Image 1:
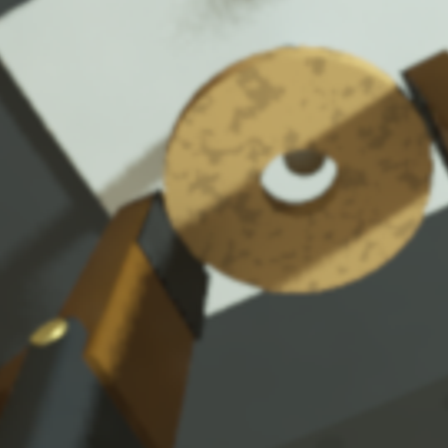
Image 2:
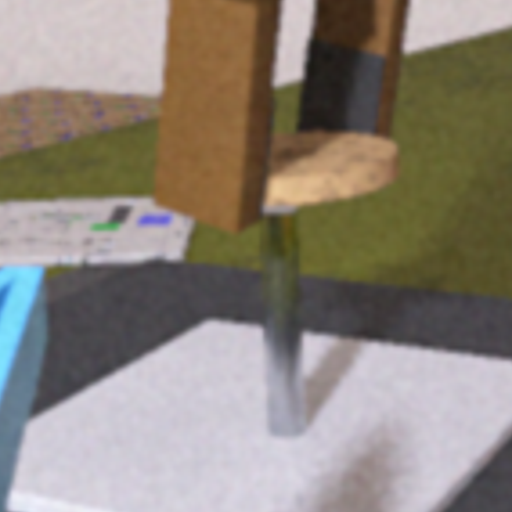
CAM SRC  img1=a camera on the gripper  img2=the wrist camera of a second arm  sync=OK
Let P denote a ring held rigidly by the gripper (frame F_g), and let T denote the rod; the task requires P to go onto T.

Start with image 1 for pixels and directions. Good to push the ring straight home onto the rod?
Yes. It's lined up and straight, so push it straight on.
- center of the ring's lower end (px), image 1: [297, 168]
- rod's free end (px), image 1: [304, 158]
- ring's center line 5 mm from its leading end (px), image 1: [300, 183]
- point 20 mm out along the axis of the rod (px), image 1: [314, 217]
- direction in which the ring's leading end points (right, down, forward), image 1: [-0.09, -0.45, 0.89]
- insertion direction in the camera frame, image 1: [-0.07, -0.44, 0.89]
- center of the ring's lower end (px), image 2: [287, 179]
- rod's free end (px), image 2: [277, 208]
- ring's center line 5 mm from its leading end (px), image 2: [285, 155]
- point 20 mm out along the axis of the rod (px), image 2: [273, 112]
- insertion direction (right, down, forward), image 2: [0.04, 1.00, 0.07]
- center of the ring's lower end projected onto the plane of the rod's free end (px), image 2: [288, 208]
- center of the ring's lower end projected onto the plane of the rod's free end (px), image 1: [295, 151]
